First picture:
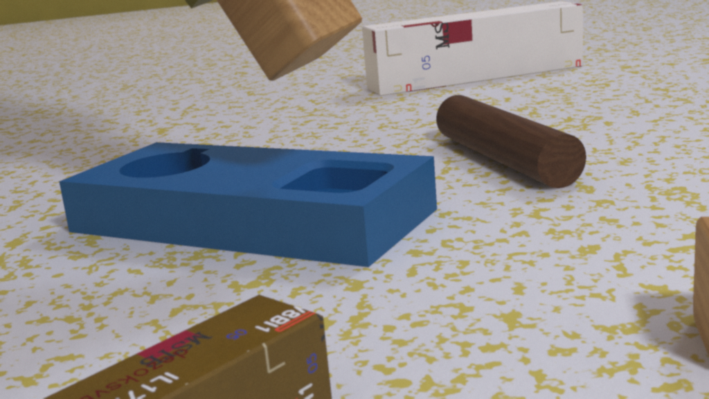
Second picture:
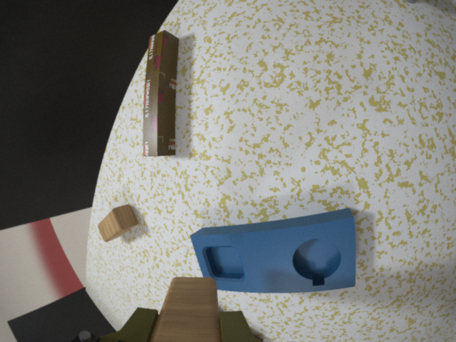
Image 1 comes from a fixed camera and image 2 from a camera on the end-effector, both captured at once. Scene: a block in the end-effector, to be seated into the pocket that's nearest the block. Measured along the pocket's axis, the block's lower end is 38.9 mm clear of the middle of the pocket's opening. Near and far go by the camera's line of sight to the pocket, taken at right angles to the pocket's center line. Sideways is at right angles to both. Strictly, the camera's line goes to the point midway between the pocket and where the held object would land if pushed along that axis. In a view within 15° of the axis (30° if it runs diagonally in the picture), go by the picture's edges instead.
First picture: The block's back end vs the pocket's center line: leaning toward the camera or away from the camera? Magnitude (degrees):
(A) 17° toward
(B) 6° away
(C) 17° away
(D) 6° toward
C
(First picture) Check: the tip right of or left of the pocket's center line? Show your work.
Tip at (316, 51), pocket at (333, 175)
Gap along the axis ≈ 38.9 mm
Pushed straight in, it lands at (329, 175)
Its miss has a component of 4.5 px left
Scale that way ≈ 3.2 px/mm
Offset = 4.5 / 3.2 = 1.4 mm
Answer: Left
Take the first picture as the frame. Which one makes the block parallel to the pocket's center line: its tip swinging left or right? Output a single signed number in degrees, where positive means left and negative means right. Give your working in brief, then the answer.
Tip at (316, 51)
10 mm back along its center line: (298, 23)
If it were straight, that would be at (313, 17)
The difference has a component of 15.6 px left
At about 3.37 px/mm, that's 15.6 / 3.37 = 4.6 mm
Its back end leans asin(4.6 / 10) = 27° that way, so its tip points right
Answer: +27
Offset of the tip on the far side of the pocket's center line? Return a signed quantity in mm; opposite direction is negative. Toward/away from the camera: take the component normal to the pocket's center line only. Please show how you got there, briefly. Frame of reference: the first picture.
The first picture: tip at (316, 51), pocket at (333, 175)
The second picture: tip at (194, 294), pocket at (223, 264)
Let g be the gap along the axis, d the offset away from the first picture's camera, and s the offset to the right in the first picture
s ≈ -1.4 mm
In the first picture it looks 37.3 mm out along the axis: 0.96 g + 0.28 d = 37.3
In the second picture it looks 0.2 mm across the axis (right is positive): 0.98 d - 0.19 s = 0.2
Solving: g = 38.9 mm, d = -0.1 mm
Answer: -0.1
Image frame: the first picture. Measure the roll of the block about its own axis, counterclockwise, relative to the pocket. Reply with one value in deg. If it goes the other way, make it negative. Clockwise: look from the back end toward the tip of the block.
-13
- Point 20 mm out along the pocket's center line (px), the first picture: (327, 112)
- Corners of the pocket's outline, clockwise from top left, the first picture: (272, 185), (317, 160), (393, 164), (352, 191)
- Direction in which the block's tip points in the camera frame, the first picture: [0.55, 0.84, 0.03]
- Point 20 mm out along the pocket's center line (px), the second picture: (209, 279)
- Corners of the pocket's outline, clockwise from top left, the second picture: (202, 248), (235, 248), (244, 280), (212, 278)
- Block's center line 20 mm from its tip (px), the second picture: (192, 315)
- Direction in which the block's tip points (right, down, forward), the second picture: [-0.09, 0.04, 1.00]
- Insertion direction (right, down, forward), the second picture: [0.43, -0.10, 0.89]
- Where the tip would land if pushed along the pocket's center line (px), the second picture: (224, 263)
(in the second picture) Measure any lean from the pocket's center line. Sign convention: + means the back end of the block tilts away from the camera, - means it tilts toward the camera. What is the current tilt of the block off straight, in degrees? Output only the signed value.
-26
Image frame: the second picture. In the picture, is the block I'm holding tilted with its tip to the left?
Yes
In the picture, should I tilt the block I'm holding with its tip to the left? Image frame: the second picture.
No
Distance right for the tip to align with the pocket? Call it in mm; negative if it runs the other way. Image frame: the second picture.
-0.2
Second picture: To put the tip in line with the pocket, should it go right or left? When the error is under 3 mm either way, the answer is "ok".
ok
